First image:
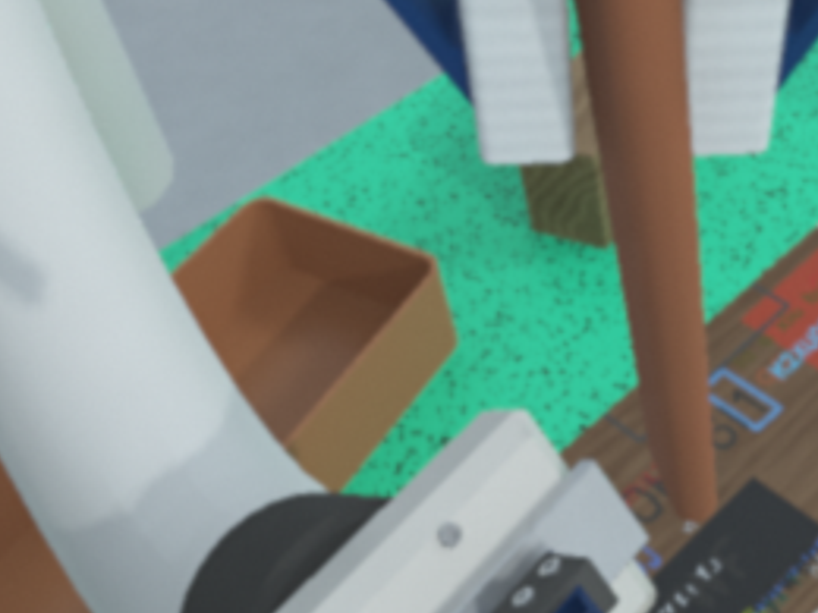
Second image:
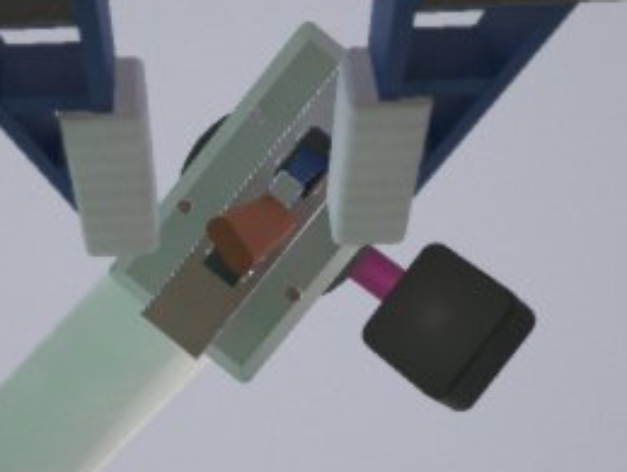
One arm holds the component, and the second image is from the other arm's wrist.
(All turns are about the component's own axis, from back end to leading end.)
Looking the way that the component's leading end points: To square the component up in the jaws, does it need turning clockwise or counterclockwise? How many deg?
clockwise, 17°
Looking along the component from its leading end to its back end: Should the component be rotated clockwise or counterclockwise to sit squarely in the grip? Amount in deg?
counterclockwise, 17°
